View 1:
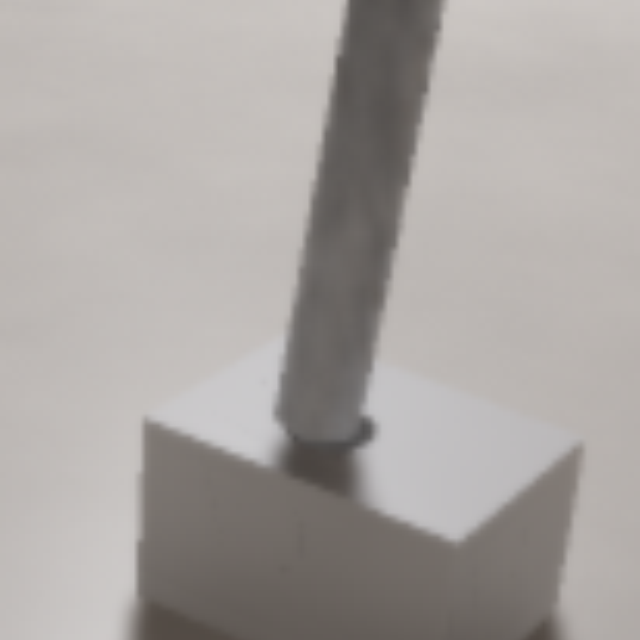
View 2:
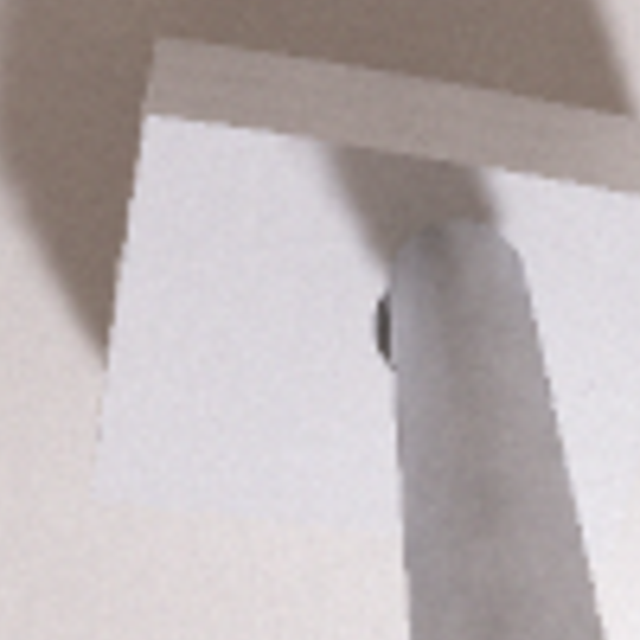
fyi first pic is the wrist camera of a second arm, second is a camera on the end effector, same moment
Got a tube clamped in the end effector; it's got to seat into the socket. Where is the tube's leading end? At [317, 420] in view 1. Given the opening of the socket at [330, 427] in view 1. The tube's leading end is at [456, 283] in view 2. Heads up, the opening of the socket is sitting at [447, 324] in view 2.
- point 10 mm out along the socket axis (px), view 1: [337, 354]
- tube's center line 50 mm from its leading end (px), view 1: [393, 15]
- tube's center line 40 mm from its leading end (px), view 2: [497, 577]
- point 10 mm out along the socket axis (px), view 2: [464, 376]
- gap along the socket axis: 3.0 mm
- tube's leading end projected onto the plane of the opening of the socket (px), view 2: [451, 269]
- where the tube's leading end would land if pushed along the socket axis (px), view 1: [315, 442]
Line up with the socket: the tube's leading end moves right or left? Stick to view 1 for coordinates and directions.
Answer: right
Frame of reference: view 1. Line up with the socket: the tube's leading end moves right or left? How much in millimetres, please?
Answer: right, 1.7 mm
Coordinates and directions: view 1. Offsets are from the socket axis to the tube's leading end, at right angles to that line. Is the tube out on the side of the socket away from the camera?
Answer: No
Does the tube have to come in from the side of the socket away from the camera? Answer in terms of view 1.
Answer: No
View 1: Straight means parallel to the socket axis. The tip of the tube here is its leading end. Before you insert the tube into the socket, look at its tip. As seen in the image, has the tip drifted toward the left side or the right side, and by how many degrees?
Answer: The left side, 5 degrees
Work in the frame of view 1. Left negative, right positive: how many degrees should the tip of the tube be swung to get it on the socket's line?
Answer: 5°
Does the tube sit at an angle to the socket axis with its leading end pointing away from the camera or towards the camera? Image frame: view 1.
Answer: towards
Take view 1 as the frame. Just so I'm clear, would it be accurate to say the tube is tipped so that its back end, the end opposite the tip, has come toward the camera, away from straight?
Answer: No
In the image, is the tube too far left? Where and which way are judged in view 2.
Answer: No
